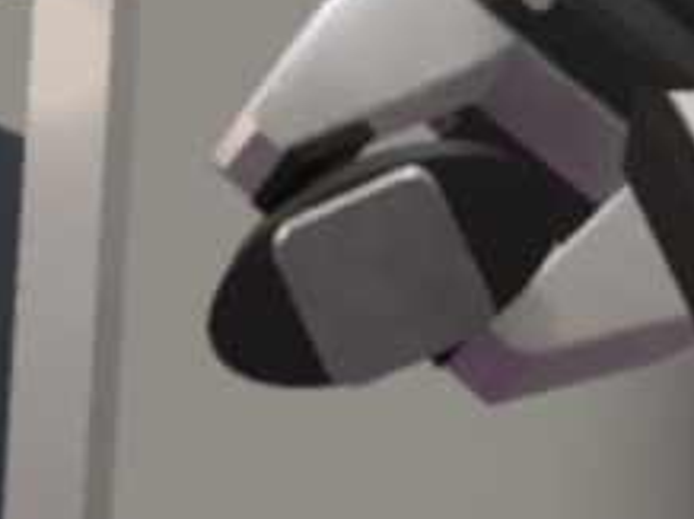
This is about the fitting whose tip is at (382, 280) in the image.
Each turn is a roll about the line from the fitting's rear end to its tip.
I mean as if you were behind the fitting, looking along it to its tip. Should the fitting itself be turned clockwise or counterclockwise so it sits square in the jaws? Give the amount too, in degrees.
25° clockwise
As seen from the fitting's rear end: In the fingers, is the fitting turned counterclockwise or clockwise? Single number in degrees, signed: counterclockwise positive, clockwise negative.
25
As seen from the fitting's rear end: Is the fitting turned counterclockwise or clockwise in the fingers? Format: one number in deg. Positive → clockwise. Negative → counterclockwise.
-25
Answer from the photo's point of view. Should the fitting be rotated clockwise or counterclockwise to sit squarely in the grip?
Counterclockwise
